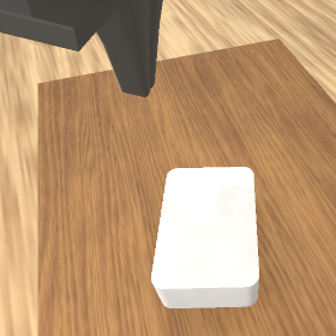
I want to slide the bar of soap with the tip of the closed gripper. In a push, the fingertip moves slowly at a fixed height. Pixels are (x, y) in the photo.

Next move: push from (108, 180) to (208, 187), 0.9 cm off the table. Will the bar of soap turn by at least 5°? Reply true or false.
true
